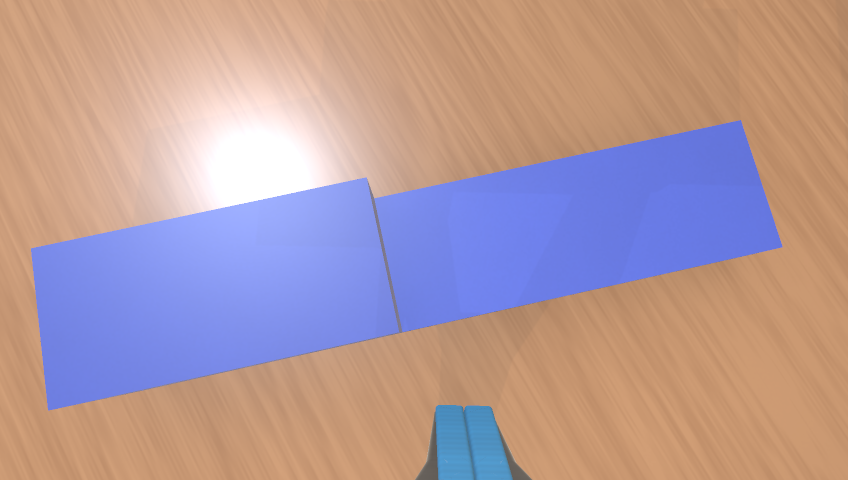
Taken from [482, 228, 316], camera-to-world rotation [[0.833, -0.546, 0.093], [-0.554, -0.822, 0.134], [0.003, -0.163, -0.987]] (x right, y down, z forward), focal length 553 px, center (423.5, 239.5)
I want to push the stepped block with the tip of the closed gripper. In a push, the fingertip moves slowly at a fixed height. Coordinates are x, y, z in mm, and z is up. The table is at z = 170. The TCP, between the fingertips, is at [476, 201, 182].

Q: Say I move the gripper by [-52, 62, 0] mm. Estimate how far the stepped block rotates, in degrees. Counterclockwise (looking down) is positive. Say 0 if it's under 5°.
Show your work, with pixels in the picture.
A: The push goes from [462, 443] to [137, 342].
In the picture, it goes mostly left.
The center of mass is at [377, 268].
The push's line passes below the center of mass.
Pushing left, below the center of mass, turns it clockwise.
Answer: -11
